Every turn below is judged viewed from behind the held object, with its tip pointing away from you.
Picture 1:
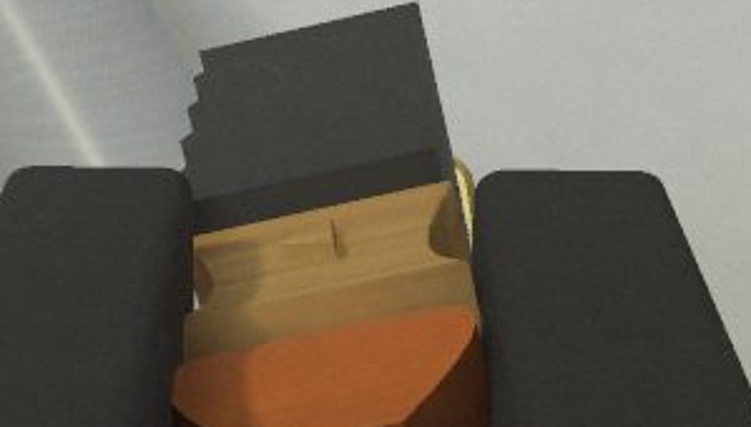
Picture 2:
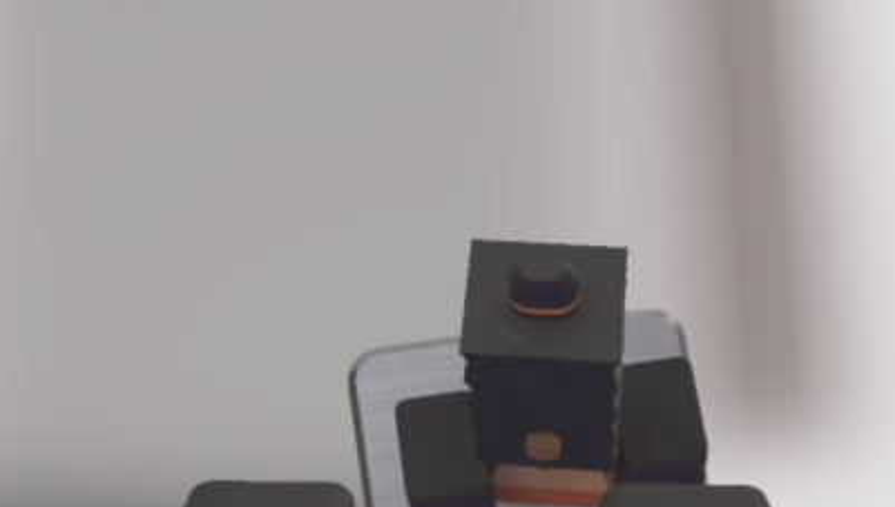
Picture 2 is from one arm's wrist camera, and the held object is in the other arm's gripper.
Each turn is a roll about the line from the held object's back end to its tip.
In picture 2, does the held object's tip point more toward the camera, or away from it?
Toward

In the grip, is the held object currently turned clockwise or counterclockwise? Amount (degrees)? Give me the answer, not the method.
Counterclockwise, 13°

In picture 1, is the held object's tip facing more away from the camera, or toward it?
Away

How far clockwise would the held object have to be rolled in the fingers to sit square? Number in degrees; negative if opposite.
+13
